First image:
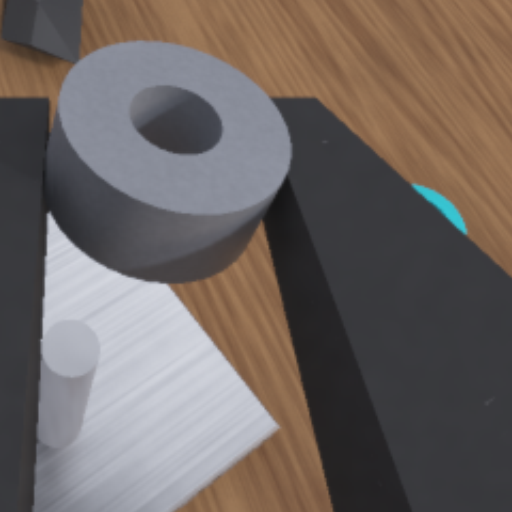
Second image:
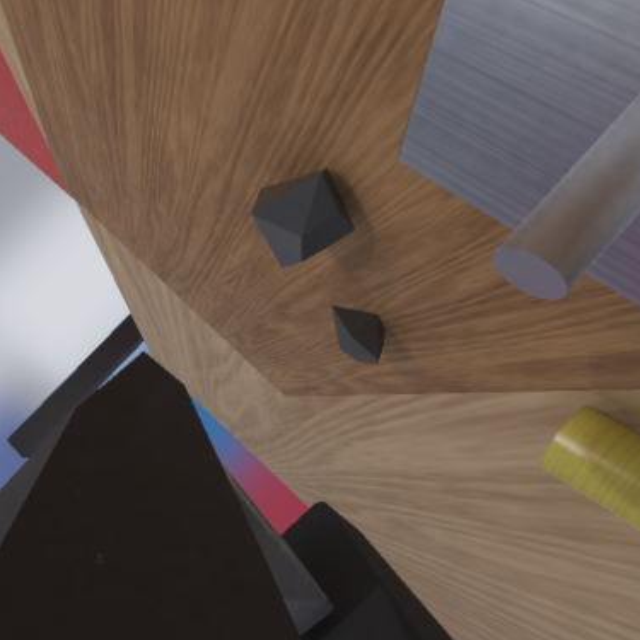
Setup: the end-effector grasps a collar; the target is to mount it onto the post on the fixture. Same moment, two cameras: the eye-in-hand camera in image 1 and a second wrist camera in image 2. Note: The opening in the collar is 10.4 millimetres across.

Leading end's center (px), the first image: [148, 190]
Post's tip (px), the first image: [70, 347]
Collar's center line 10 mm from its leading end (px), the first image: [171, 131]
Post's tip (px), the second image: [528, 274]
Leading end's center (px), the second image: [257, 509]
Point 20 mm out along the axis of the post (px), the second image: [424, 388]
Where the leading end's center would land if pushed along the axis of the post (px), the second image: [502, 241]
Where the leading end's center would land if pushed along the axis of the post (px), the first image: [106, 350]
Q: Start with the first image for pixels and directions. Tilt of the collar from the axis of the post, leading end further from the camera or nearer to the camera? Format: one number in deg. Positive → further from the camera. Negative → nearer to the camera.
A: -7.1
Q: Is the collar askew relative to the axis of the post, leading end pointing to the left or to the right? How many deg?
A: Left, 4.3 degrees
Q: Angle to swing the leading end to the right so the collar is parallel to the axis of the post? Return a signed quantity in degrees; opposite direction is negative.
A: 4.3
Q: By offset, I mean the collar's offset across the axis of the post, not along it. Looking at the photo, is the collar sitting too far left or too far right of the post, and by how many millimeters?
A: Too far right, 5.6 mm
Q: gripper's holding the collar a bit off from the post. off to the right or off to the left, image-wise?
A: to the right
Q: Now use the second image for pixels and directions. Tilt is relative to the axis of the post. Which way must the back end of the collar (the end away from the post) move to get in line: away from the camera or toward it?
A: Toward it
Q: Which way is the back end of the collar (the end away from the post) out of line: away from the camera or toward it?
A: Away from the camera
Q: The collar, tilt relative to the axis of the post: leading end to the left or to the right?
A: Right
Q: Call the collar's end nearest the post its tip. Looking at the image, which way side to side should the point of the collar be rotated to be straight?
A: Left
